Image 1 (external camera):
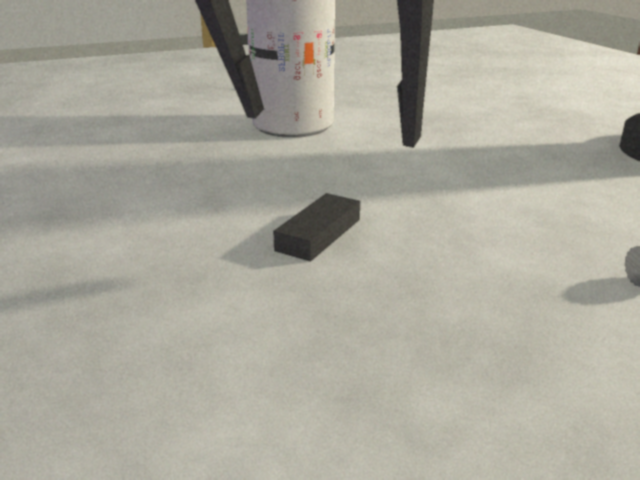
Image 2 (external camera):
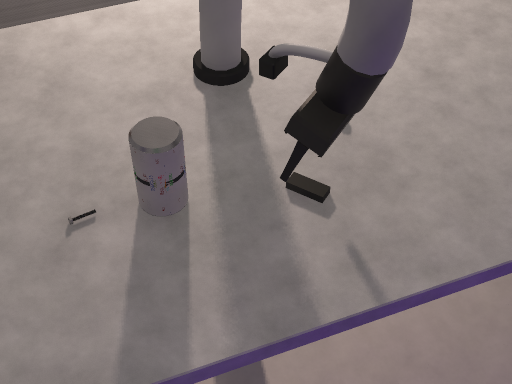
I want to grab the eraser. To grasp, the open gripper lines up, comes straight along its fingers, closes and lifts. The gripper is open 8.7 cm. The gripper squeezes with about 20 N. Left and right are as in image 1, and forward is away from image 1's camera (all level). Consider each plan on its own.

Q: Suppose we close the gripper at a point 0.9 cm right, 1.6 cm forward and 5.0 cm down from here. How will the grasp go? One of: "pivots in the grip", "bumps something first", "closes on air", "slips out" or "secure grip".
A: secure grip

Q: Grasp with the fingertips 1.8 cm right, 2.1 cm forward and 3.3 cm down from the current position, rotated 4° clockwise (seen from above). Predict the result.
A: The fingers miss it, and close on air.

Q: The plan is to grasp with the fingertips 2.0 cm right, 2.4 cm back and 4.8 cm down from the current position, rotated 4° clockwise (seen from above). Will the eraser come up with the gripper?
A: Yes.

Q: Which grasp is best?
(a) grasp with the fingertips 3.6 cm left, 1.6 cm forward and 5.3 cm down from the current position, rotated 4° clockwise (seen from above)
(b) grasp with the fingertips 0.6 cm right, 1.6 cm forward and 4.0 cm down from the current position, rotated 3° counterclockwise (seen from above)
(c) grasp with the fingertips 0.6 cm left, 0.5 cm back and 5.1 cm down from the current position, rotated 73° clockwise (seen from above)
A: (c)
